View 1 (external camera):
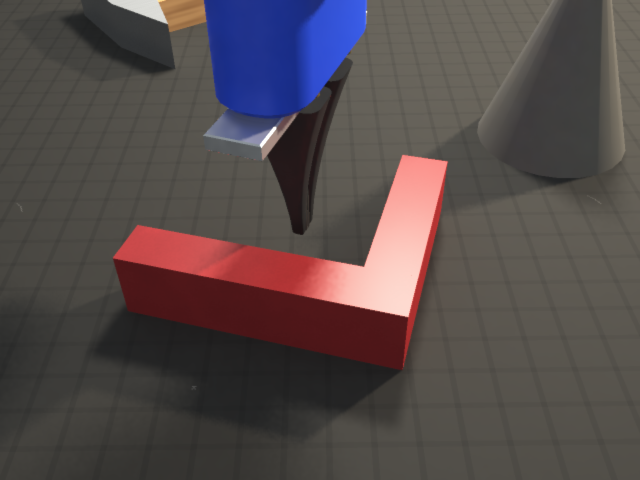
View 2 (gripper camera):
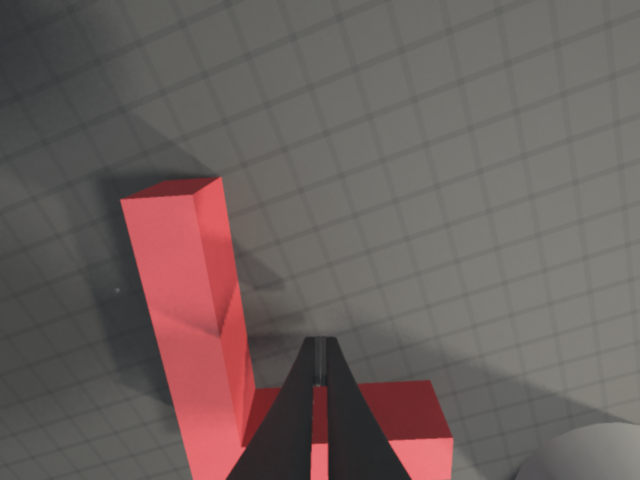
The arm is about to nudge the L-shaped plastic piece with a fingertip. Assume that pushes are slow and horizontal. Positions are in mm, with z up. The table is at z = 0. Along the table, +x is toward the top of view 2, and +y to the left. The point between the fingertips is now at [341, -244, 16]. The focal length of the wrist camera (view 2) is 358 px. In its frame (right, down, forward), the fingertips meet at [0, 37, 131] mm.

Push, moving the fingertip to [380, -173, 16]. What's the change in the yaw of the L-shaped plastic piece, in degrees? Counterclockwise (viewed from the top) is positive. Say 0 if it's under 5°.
25
